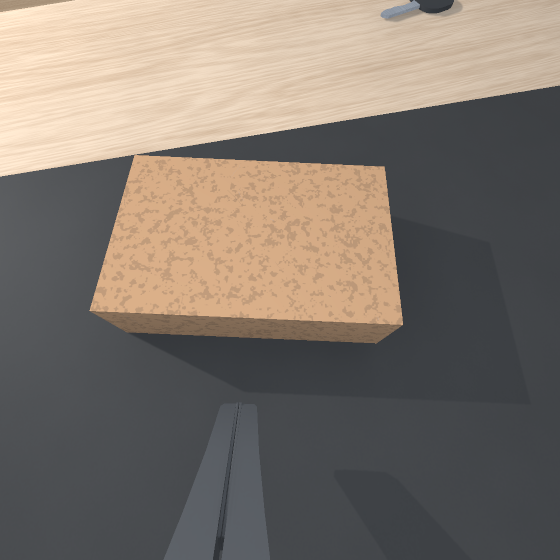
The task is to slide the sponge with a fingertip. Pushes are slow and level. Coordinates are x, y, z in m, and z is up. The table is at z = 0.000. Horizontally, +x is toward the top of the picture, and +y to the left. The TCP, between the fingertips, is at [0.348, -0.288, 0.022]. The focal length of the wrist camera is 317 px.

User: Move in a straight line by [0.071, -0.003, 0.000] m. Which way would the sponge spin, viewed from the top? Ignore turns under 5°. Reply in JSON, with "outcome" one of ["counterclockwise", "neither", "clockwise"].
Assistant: {"outcome": "neither"}

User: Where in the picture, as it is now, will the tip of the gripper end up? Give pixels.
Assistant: [256, 215]

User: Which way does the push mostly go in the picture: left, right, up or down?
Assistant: up
